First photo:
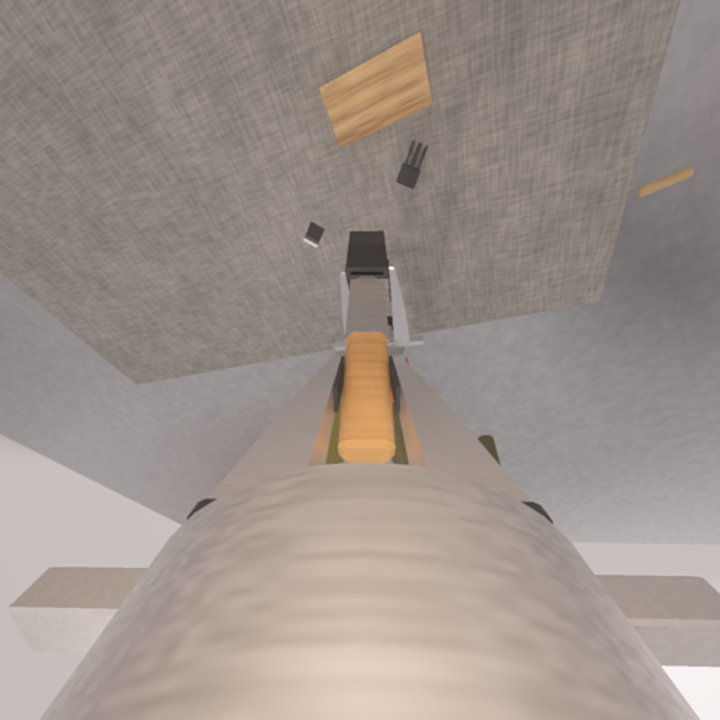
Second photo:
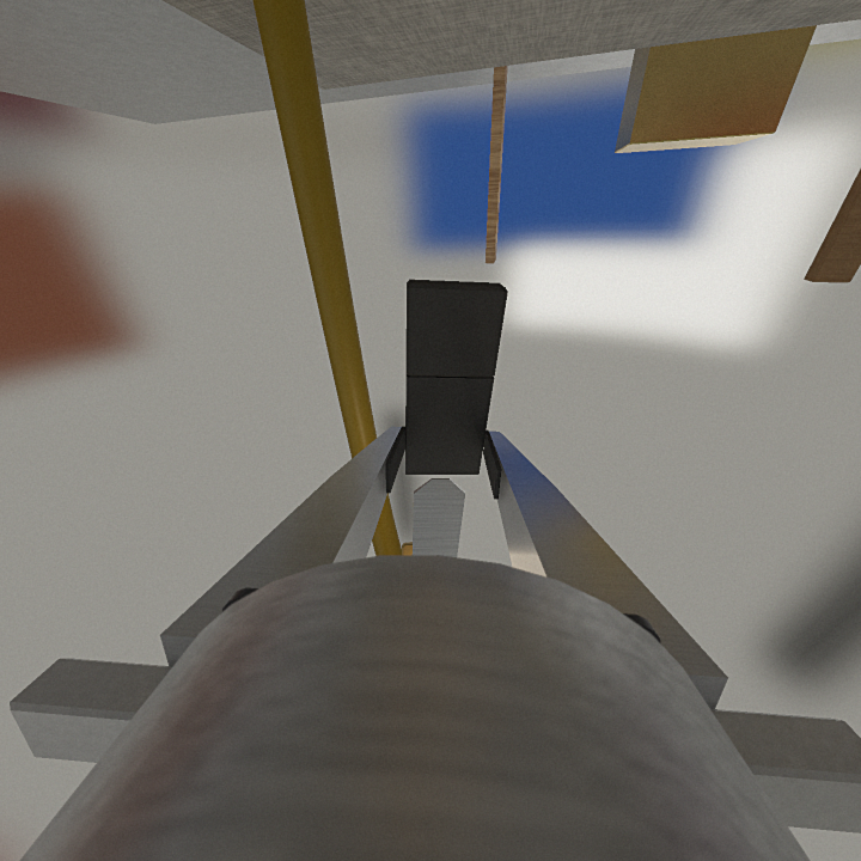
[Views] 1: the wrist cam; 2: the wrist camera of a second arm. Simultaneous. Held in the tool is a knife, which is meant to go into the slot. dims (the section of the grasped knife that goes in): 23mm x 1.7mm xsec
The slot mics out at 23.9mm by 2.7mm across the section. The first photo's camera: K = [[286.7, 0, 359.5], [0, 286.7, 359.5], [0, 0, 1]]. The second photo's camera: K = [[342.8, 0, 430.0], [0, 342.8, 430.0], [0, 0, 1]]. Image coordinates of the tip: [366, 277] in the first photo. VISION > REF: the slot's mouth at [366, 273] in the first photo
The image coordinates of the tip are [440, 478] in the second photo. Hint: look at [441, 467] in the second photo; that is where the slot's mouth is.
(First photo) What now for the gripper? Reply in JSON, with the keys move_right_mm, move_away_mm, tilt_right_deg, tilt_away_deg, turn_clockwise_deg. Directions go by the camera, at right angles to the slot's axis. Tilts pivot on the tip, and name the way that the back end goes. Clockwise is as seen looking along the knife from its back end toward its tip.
{"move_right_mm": 0.0, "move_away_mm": 0.3, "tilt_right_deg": 0, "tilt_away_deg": 0, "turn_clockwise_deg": 0}
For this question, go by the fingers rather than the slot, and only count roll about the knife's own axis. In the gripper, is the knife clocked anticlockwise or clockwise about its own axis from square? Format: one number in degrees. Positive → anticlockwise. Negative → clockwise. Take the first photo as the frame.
0.1
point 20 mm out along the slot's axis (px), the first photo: [366, 287]
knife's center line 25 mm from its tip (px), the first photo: [366, 295]
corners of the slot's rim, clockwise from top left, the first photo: [350, 271], [383, 271], [383, 274], [350, 275]
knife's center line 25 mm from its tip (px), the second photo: [437, 519]
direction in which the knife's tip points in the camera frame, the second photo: [0.04, -0.84, -0.54]
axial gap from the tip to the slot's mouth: 6.4 mm
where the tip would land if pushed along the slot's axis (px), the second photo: [441, 467]
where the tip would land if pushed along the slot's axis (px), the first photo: [366, 272]
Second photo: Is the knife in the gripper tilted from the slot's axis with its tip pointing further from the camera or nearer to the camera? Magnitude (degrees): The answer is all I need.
0.0 deg
